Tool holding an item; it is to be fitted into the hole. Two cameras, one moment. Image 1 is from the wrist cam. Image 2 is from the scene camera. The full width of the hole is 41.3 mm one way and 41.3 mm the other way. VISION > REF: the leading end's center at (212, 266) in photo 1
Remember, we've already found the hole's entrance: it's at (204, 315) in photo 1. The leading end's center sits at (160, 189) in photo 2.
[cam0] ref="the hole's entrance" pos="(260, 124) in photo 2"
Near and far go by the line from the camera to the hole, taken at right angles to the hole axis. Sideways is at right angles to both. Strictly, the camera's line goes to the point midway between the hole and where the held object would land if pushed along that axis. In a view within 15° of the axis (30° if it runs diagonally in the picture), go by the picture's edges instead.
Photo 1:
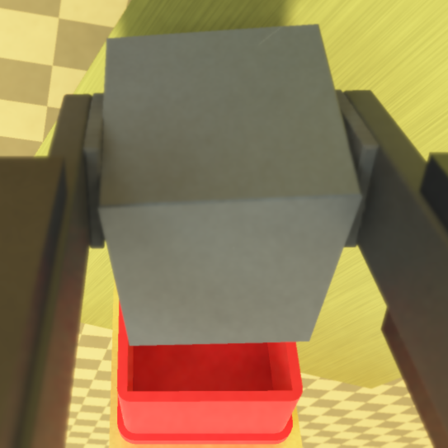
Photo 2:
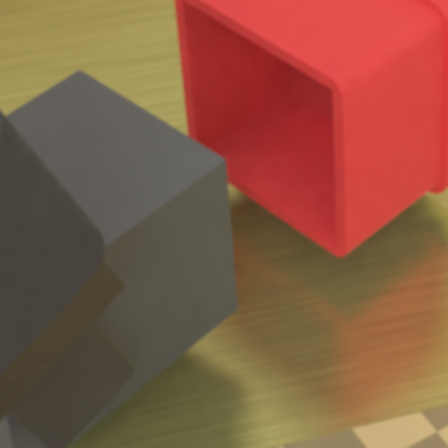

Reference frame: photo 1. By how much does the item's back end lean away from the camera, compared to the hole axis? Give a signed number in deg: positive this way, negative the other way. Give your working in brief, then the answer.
If it were straight, the item would be seen about 30° from end-on
It's seen about 30° from end-on
Its back end leans 30 - 30 = 0°
Answer: 0
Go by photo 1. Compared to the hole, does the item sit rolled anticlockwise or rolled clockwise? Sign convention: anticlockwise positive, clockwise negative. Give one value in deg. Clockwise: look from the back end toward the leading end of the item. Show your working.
Across its leading end, its midline runs from (130, 269) to (296, 263)
Matched to the hole, that would run from (130, 269) to (296, 263)
So it's rolled about 0°
Answer: 0
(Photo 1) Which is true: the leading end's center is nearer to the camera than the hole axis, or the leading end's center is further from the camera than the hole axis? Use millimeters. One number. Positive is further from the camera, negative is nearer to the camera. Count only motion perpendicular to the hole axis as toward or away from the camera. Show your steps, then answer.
Photo 1: leading end at (212, 266), hole at (204, 315)
Photo 2: leading end at (160, 189), hole at (260, 124)
Let g be the gap along the axis, d the offset away from photo 1's camera, and s the offset to the right in photo 1
s ≈ 0.7 mm
In photo 1 it looks 11.6 mm out along the axis: 0.43 g + 0.9 d = 11.6
In photo 2 it looks 22.7 mm out along the axis: 0.87 g + 0.43 d + 0.26 s = 22.7
Solving: g = 25.5 mm, d = 0.7 mm
Answer: 0.7
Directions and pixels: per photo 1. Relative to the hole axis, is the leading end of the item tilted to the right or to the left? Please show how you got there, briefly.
Leading end at (212, 266)
50 mm back along its center line: (217, 121)
If it were straight, that would be at (228, 120)
The difference has a component of 10.3 px to the left
At about 5.9 px/mm, that's 10.3 / 5.9 = 1.7 mm
Its back end leans asin(1.7 / 50) = 2° that way, so its leading end points to the right
Answer: right
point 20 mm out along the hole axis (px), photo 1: (208, 280)
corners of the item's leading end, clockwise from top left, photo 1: (131, 203), (285, 196), (309, 342), (129, 346)
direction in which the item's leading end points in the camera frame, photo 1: [0.10, 0.57, 0.82]
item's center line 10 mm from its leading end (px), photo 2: (121, 217)
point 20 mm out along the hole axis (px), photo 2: (185, 174)
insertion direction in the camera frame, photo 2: [0.67, -0.46, 0.58]
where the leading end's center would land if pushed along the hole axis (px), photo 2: (257, 124)
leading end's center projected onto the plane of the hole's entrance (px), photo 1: (207, 314)
